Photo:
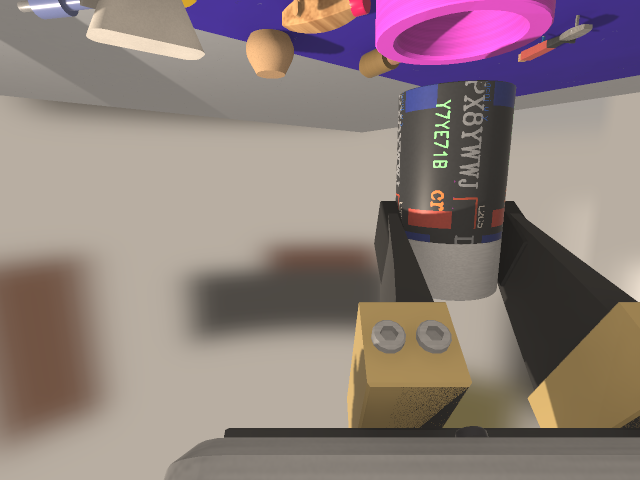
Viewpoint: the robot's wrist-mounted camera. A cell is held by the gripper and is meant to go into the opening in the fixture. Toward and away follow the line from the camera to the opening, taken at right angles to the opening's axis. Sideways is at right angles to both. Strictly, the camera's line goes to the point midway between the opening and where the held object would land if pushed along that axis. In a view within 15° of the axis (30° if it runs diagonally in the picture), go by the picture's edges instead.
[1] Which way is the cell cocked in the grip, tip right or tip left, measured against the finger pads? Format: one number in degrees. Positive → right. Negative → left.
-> -1.0

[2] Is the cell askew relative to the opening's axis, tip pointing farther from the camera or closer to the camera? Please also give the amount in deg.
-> closer, 2.1°

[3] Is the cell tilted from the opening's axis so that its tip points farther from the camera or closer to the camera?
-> closer

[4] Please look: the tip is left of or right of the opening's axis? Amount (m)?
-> right, 0.0001 m
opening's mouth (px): (457, 39)
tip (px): (454, 92)
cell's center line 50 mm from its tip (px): (444, 251)
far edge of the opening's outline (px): (456, 58)
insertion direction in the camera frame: [-0.01, -0.98, -0.18]
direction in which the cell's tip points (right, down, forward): [-0.02, -0.98, -0.21]
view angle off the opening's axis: 71.5°
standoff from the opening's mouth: 0.0147 m
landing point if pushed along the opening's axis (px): (457, 39)
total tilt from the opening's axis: 2.1°
